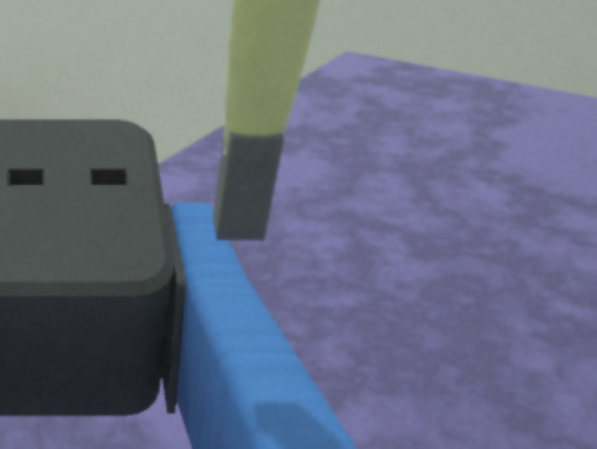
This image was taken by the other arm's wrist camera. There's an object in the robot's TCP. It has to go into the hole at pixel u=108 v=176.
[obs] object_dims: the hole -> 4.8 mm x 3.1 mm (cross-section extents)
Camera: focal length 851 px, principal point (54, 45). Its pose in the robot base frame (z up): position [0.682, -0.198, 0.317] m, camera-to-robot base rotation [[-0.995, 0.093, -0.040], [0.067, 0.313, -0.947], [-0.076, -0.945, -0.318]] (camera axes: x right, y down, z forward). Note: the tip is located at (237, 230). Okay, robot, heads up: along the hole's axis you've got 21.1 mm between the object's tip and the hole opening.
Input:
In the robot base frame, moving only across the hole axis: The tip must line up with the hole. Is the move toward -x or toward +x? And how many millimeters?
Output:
+x, 7.1 mm

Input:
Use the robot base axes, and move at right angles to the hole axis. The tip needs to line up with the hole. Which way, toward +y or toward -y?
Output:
-y

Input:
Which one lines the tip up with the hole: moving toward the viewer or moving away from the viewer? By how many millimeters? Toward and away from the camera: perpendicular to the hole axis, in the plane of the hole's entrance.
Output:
away, 28.4 mm

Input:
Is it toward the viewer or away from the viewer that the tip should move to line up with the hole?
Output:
away

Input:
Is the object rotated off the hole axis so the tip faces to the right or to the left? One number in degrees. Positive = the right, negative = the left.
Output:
0

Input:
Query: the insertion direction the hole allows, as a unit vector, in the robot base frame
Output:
[0.06, -0.26, -0.96]

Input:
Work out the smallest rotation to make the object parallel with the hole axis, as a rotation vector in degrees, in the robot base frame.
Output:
[0, 0, 0]

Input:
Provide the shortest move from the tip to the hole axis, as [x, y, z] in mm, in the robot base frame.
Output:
[7.1, -30.0, 8.6]
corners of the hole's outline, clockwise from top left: (90, 168), (125, 168), (127, 184), (91, 184)
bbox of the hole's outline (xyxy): [90, 168, 127, 184]
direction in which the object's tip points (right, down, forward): [0.00, 0.83, 0.55]
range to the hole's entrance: 11.9 cm
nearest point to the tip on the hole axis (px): (114, 49)
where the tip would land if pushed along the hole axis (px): (214, 368)
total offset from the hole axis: 32.0 mm
